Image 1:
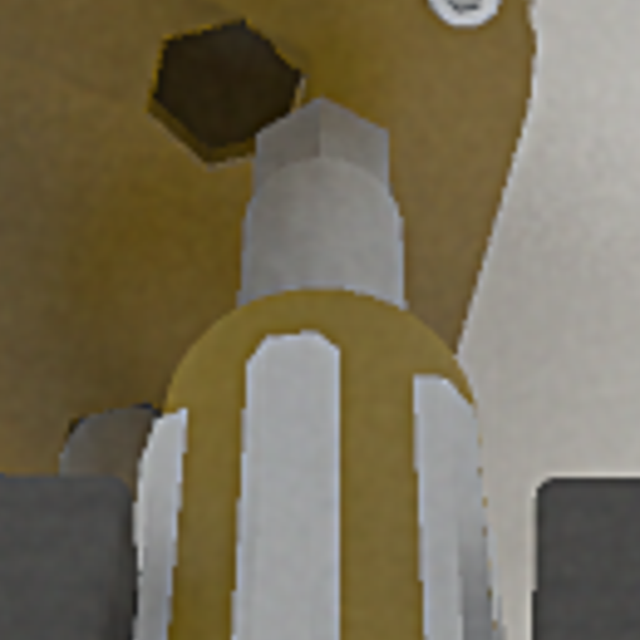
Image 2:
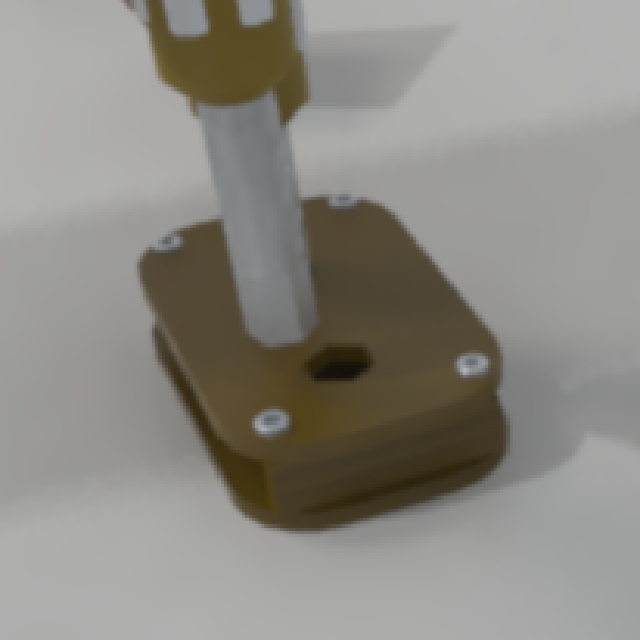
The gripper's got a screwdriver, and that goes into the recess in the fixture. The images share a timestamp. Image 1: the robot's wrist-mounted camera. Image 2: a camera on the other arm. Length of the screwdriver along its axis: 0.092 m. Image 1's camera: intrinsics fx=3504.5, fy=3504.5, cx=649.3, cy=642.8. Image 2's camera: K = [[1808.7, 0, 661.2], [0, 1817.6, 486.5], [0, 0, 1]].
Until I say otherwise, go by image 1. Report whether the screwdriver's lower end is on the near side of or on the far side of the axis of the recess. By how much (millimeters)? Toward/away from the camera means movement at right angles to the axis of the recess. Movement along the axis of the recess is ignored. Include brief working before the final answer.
Image 1: tip at (323, 164), recess at (224, 95)
Image 2: tip at (284, 330), recess at (339, 361)
Let g be the gap along the axis, d the offset away from image 1's camera, and s the offset to the right in image 1
s ≈ 6.2 mm
In image 1 it looks 2.7 mm out along the axis: 0.37 g + 0.93 d - 0.04 s = 2.7
In image 2 it looks 4.6 mm out along the axis: 0.85 g + 0.5 d - 0.17 s = 4.6
Solving: g = 6.2 mm, d = 0.7 mm
Answer: Far side, 0.7 mm
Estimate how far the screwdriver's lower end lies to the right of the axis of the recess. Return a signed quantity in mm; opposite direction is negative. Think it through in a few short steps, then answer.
Tip at (323, 164), recess at (224, 95)
Gap along the axis ≈ 6.3 mm
Pushed straight in, it lands at (328, 124)
Its miss has a component of 106.7 px right
Scale that way ≈ 17.28 px/mm
Offset = 106.7 / 17.28 = 6.2 mm
Answer: 6.2
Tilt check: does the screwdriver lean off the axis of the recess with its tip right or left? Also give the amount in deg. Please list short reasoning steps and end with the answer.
Tip at (323, 164)
50 mm back along its center line: (319, 576)
If it were straight, that would be at (273, 589)
The difference has a component of 43.0 px right
At about 22.55 px/mm, that's 43.0 / 22.55 = 1.9 mm
Its rear end leans asin(1.9 / 50) = 2° that way, so its tip points left
Answer: Left, 2 degrees
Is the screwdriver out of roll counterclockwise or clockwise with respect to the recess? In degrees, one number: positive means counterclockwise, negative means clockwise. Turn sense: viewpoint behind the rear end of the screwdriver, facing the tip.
16
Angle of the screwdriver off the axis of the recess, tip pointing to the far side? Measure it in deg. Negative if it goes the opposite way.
1
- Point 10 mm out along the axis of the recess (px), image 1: (212, 160)
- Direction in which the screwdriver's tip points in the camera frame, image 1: [-0.08, -0.49, 0.87]
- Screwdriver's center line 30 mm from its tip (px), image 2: (236, 105)
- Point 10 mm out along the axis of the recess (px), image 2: (329, 291)
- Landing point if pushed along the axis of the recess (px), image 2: (291, 374)
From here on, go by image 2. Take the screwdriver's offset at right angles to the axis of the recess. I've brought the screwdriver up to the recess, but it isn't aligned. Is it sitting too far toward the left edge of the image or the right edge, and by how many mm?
The left edge, 6.1 mm
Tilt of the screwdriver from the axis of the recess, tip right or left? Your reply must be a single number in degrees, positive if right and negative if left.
2
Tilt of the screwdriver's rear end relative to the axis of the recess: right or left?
Left
